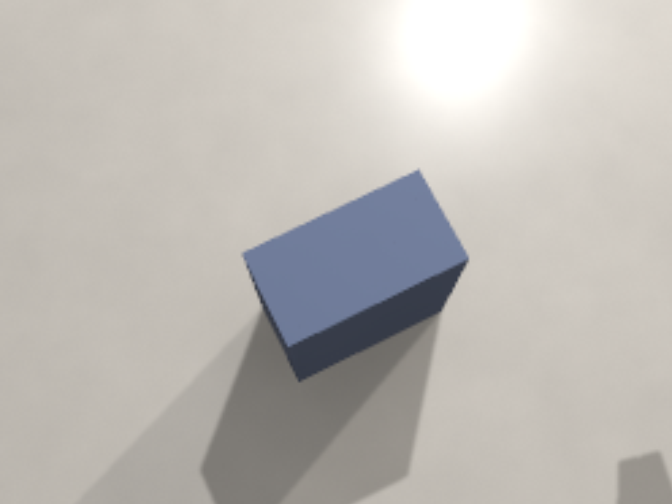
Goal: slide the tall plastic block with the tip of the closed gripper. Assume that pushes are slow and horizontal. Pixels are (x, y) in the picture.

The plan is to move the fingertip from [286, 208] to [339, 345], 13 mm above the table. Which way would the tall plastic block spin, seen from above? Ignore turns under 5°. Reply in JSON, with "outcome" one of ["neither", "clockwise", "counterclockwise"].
{"outcome": "counterclockwise"}
